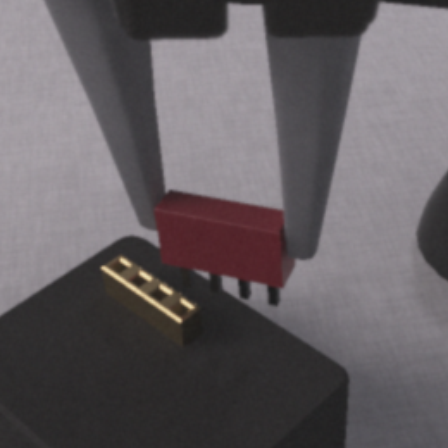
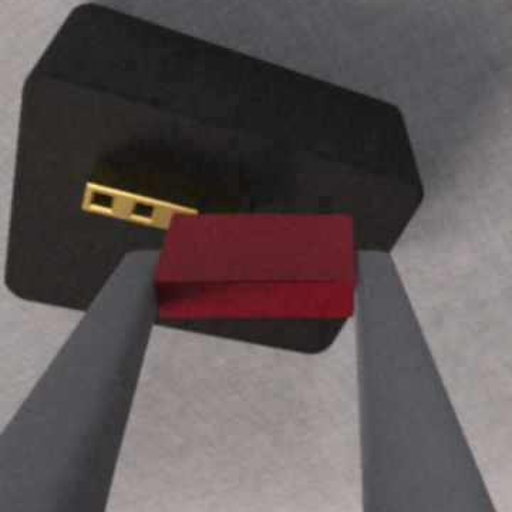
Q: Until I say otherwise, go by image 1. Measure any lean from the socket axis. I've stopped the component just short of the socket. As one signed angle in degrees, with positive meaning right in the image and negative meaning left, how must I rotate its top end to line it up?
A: 2°
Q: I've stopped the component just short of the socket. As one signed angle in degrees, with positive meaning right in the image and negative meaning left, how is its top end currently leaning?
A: -2°
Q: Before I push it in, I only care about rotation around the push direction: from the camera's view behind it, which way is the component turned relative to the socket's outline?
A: Counterclockwise
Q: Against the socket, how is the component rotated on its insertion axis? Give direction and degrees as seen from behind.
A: Anticlockwise 22°
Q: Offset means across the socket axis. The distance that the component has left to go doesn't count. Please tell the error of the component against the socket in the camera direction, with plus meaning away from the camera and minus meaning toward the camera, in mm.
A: -6.3 mm
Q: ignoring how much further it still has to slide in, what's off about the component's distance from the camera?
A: it's too close
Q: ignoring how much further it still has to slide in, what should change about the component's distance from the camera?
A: make it farther
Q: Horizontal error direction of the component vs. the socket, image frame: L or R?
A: R
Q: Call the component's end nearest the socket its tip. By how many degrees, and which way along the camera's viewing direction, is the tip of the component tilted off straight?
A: 2° toward the camera
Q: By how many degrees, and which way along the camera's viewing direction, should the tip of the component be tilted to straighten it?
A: 2° away from the camera
